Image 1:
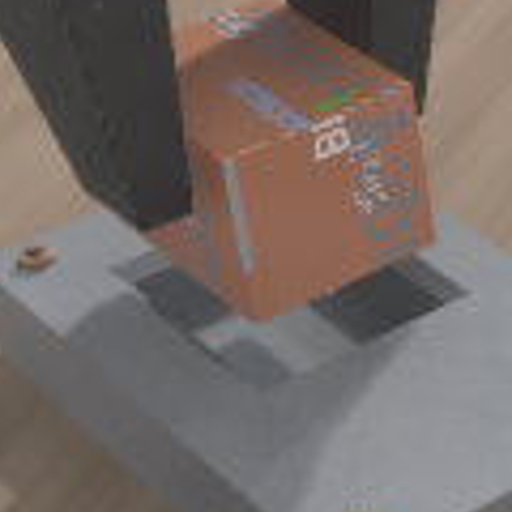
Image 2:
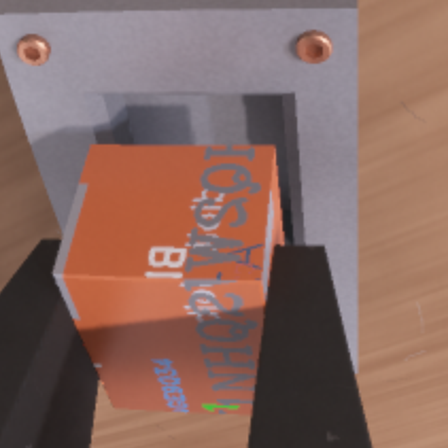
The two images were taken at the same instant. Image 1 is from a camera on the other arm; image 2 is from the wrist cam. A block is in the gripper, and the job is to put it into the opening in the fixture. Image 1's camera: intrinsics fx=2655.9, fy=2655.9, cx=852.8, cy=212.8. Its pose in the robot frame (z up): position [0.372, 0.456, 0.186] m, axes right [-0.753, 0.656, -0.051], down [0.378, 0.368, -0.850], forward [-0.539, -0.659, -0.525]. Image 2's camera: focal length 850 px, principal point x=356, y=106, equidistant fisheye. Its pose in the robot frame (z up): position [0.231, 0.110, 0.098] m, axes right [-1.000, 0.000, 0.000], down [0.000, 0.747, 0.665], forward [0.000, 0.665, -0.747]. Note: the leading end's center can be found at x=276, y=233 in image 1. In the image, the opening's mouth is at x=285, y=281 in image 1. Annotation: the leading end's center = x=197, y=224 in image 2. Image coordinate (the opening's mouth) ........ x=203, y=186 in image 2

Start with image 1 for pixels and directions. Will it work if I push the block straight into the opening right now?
Yes. It's lined up and straight, so slide it straight in.

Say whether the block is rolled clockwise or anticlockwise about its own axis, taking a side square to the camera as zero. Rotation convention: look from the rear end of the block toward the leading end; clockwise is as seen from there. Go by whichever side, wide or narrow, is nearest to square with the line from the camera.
Anticlockwise
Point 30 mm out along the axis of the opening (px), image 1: x=242, y=64
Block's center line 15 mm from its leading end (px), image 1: x=255, y=124
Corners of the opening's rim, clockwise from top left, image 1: x=126, y=270, x=304, y=193, x=447, y=293, x=263, y=380
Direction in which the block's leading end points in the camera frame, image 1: [0.05, 0.85, 0.52]
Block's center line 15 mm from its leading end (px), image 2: x=183, y=310
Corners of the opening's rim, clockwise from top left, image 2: x=99, y=103, x=281, y=103, x=293, y=256, x=141, y=253
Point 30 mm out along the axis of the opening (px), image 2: x=175, y=360
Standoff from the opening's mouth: 7.1 mm
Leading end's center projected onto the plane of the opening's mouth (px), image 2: x=203, y=188
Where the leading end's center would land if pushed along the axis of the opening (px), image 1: x=286, y=282
